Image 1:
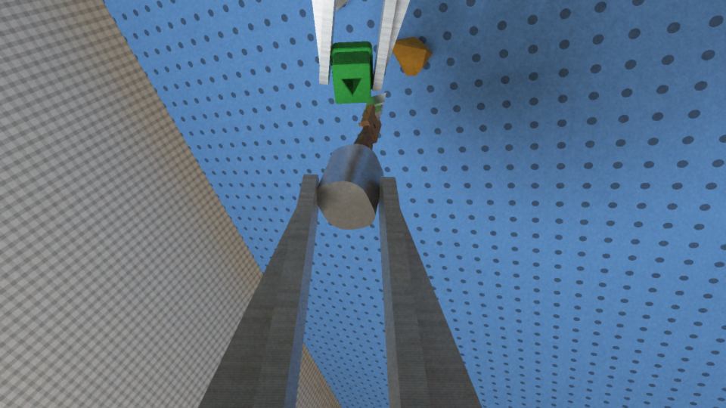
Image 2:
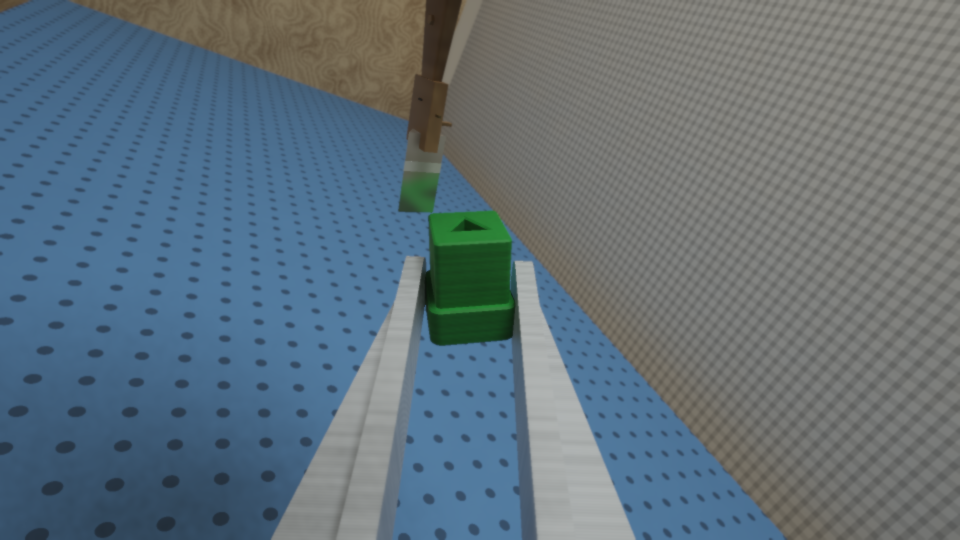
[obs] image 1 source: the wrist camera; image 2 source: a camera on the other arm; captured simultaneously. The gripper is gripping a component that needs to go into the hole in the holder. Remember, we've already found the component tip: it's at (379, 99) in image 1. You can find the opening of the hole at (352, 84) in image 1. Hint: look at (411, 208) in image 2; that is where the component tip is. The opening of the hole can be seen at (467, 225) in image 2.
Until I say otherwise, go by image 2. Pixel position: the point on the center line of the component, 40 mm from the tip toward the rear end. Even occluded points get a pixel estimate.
(441, 9)
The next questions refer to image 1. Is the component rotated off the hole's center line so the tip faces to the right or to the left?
Right
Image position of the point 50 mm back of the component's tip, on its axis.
(357, 166)
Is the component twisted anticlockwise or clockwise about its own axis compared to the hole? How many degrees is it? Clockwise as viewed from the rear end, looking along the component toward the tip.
Anticlockwise, 19°
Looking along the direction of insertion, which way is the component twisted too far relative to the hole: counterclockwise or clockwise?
counterclockwise
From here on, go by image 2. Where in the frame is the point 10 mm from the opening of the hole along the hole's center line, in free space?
(468, 180)
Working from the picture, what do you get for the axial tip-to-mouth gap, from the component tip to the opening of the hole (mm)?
2 mm
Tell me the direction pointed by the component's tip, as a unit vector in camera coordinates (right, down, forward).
[-0.20, 0.89, 0.41]
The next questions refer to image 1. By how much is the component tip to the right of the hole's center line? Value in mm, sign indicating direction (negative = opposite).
12
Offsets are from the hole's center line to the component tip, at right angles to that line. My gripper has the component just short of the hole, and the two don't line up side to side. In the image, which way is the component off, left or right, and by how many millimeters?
Right, 12 mm
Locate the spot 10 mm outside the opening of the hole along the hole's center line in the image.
(351, 94)
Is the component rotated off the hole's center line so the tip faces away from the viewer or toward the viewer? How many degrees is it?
Toward, 1°
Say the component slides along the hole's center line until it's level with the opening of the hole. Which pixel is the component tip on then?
(379, 97)
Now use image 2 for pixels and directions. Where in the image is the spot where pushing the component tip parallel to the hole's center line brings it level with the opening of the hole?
(412, 217)
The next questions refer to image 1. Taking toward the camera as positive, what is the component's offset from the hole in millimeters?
-6 mm
